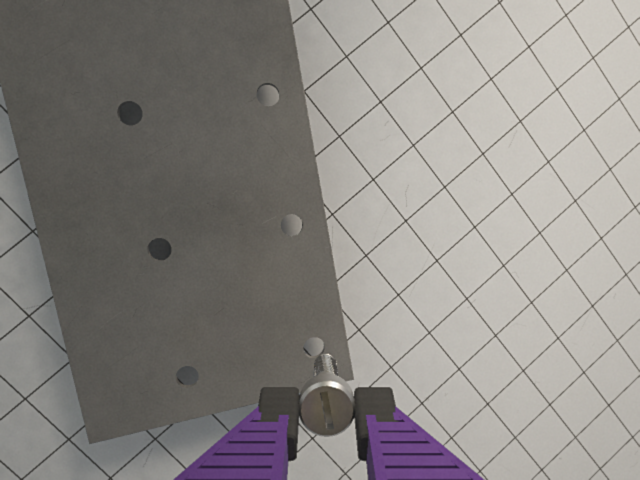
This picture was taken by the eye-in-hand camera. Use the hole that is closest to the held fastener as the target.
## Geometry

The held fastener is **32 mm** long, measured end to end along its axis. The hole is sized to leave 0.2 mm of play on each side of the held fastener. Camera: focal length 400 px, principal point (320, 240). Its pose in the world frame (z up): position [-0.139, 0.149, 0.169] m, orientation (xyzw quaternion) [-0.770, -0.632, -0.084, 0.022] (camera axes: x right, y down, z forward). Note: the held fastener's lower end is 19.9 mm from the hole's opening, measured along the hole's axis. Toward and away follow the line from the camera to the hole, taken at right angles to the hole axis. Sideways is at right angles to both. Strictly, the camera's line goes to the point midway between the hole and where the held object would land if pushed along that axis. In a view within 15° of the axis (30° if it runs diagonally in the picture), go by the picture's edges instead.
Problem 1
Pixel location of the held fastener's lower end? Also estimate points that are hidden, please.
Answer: (325, 364)
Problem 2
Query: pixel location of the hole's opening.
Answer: (314, 347)
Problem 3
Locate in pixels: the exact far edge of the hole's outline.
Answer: (318, 357)
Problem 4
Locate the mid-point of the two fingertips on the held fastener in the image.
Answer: (326, 398)
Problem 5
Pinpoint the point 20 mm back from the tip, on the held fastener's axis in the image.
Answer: (326, 390)
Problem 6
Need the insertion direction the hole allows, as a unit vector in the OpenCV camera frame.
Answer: [-0.16, -0.07, 0.98]
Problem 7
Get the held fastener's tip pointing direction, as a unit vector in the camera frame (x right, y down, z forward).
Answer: [0.00, -0.07, 1.00]
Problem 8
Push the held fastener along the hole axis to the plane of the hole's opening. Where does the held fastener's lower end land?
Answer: (316, 345)
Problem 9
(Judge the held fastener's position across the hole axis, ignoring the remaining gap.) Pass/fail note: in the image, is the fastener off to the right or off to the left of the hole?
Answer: Off to the right
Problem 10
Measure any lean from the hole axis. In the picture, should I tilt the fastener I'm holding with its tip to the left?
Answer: Yes
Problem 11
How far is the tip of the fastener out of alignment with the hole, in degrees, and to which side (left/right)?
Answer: 8 degrees, right
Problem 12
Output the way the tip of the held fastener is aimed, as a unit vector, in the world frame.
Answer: [0.03, 0.15, -0.99]
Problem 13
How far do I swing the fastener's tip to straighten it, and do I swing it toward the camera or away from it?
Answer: 4°, toward the camera
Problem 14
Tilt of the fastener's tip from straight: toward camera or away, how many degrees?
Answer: Away, 4°
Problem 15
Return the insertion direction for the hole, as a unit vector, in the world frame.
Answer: [0.00, 0.00, -1.00]
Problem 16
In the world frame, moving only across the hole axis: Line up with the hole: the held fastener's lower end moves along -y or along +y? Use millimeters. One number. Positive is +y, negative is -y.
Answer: -1
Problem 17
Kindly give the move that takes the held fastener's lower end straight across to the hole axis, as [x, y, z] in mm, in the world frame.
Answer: [0.7, -1.2, 0.0]
